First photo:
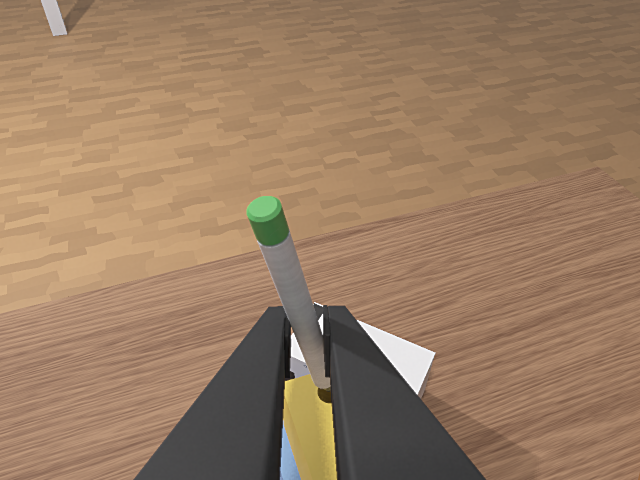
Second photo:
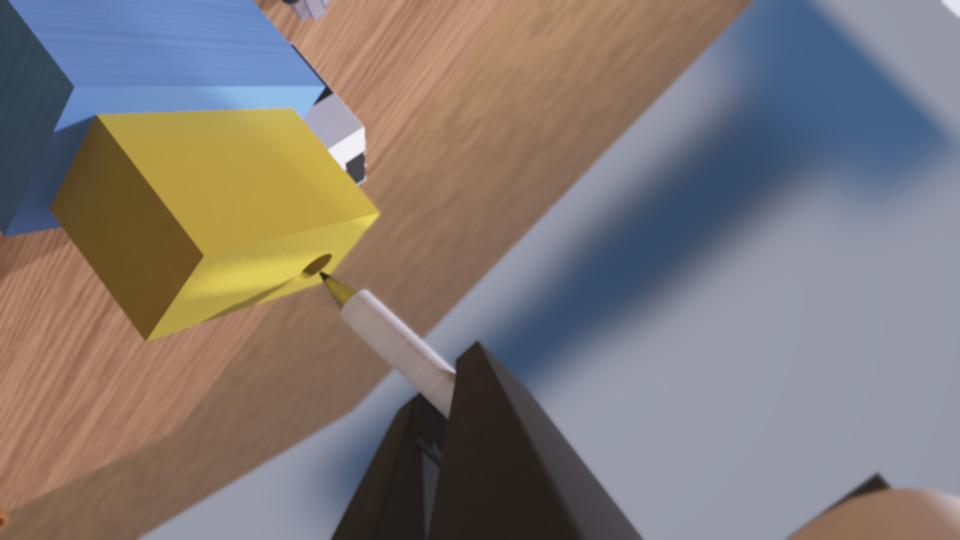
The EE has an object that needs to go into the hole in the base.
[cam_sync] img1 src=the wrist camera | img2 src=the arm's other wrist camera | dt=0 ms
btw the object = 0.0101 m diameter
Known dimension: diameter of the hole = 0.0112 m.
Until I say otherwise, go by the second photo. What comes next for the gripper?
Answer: Tilt the object's tail end 8 degrees left and 9 degrees away from the camera, pivoting on its leading end. Move the object 1.0 mm away from the camera. Then slide it straight in.

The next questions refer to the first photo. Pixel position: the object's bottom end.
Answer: (328, 391)

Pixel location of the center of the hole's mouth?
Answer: (329, 392)

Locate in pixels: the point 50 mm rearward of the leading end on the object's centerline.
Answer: (309, 335)

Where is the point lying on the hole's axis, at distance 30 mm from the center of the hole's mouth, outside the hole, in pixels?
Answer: (331, 355)

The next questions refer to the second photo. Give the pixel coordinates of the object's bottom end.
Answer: (320, 272)

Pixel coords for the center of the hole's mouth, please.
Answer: (315, 266)

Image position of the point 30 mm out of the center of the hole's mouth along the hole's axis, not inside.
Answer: (381, 350)

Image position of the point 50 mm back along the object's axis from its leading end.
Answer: (450, 393)

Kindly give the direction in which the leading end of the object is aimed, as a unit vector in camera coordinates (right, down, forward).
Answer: [-0.73, -0.62, 0.29]

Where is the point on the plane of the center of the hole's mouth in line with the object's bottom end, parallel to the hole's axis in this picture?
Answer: (314, 265)

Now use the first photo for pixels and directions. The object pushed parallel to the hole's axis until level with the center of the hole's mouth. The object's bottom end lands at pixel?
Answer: (328, 393)
